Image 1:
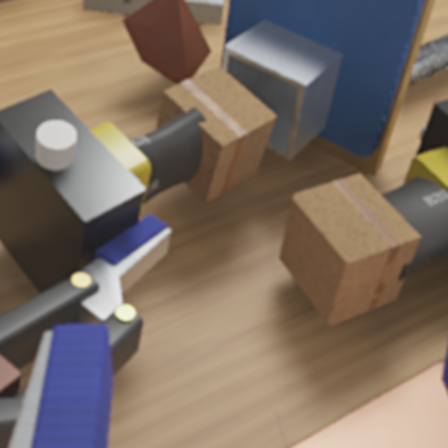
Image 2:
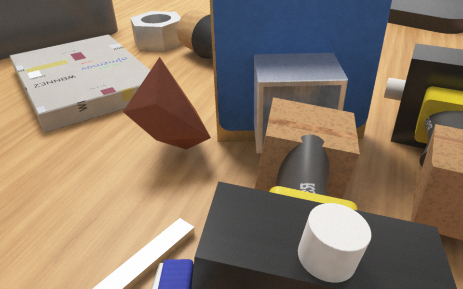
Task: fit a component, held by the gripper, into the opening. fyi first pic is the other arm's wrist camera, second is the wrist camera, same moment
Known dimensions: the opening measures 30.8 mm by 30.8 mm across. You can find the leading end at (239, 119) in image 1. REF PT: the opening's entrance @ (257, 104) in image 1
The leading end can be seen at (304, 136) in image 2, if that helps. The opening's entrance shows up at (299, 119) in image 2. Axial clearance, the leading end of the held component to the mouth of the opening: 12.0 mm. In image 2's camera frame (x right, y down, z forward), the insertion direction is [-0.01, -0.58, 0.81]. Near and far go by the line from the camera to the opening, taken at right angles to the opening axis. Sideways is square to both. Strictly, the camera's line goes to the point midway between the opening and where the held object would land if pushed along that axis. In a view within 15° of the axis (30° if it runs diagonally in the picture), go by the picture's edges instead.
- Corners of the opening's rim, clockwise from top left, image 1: (228, 54), (299, 87), (285, 153), (219, 118)
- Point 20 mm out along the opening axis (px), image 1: (226, 128)
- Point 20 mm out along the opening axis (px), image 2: (307, 146)
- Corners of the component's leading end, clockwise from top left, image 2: (275, 97), (351, 112), (330, 170), (262, 156)
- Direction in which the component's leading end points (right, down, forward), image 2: [0.17, -0.57, 0.80]
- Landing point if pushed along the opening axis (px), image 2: (299, 120)
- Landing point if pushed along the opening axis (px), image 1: (257, 105)
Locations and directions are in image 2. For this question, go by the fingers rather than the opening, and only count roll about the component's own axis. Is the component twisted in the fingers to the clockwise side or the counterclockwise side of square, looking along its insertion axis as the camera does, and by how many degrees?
the clockwise side, 8.2 degrees
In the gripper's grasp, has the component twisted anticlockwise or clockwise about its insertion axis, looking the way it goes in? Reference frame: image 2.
Clockwise
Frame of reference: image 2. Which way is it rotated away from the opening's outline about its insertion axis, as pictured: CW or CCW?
CW
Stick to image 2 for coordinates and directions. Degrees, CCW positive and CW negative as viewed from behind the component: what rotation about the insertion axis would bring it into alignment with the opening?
8.2°
